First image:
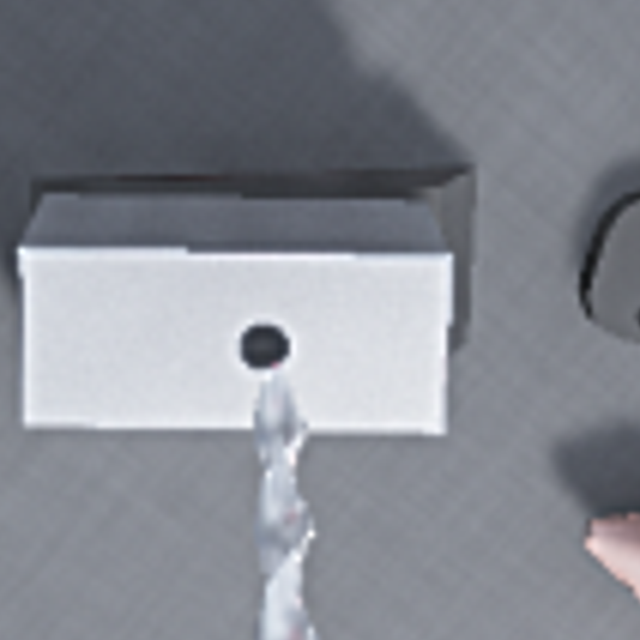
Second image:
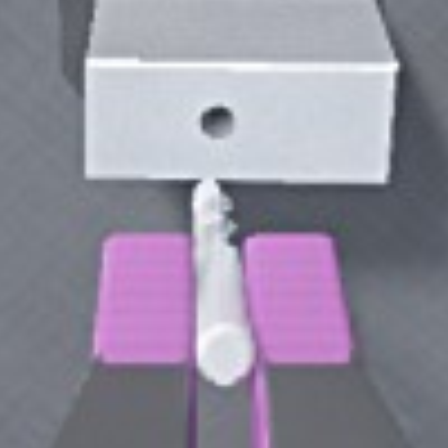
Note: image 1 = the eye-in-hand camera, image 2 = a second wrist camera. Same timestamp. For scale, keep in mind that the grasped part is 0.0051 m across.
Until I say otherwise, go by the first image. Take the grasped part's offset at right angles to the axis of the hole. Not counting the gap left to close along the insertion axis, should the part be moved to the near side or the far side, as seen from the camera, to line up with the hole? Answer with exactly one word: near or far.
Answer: far
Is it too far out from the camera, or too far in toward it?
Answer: Too far in toward the camera, 1.7 mm.
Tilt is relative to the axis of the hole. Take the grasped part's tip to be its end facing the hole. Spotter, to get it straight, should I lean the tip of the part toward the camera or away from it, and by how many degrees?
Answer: Away from the camera, 21.9°
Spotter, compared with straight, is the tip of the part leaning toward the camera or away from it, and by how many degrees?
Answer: Toward the camera, 21.9°
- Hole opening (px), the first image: (263, 347)
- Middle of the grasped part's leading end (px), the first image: (279, 384)
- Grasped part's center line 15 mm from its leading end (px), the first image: (282, 496)
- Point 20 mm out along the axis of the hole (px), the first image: (266, 416)
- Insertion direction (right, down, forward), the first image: [0.00, -0.22, 0.98]
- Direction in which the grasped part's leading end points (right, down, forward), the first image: [0.00, -0.57, 0.82]
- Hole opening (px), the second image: (218, 122)
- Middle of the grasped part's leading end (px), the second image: (211, 194)
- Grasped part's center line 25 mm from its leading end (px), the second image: (215, 241)
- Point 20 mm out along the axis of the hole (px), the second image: (222, 199)
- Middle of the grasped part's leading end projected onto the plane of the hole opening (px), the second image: (209, 132)
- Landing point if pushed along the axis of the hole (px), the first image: (276, 332)
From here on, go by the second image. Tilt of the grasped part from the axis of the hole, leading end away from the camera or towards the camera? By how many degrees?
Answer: 21.9° away
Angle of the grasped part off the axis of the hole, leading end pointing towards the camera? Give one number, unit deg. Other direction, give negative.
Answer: -21.9
